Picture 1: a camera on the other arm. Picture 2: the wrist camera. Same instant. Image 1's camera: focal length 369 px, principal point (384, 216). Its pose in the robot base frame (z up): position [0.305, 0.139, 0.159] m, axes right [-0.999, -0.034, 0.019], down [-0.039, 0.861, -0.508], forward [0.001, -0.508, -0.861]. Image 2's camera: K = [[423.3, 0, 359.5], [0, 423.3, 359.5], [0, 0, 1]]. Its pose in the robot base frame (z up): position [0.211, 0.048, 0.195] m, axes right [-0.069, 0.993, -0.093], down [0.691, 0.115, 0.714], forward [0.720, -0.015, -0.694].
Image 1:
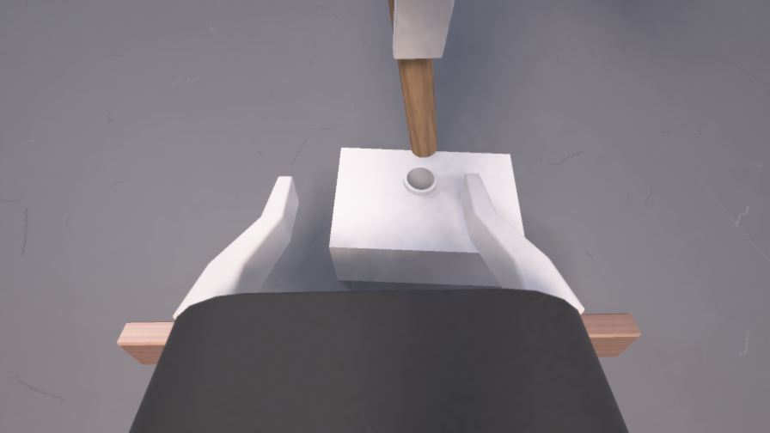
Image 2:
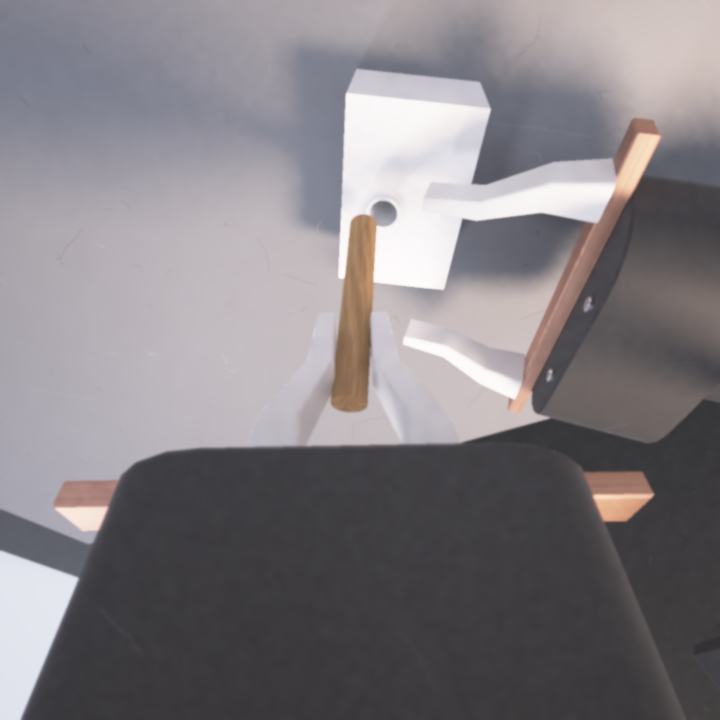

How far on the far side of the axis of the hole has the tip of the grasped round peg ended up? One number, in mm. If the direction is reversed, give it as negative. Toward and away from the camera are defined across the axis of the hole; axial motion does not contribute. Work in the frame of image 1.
6.9
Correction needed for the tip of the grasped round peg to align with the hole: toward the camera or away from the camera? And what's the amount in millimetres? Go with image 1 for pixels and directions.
toward, 6.9 mm
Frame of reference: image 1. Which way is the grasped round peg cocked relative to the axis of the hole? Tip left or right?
right
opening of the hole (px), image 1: (420, 178)
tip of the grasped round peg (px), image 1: (424, 147)
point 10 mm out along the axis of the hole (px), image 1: (423, 162)
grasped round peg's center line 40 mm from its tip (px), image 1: (415, 62)
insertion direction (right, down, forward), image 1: [-0.02, 0.51, 0.86]
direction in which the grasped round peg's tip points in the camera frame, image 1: [0.16, 0.47, 0.87]
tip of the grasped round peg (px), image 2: (363, 225)
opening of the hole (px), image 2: (383, 214)
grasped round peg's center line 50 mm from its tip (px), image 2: (355, 330)
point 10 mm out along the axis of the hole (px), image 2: (381, 226)
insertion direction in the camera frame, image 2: [0.09, -0.71, 0.69]
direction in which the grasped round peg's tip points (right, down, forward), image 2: [0.06, -0.83, 0.56]
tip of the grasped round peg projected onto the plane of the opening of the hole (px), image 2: (365, 211)
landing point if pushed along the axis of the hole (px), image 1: (421, 165)
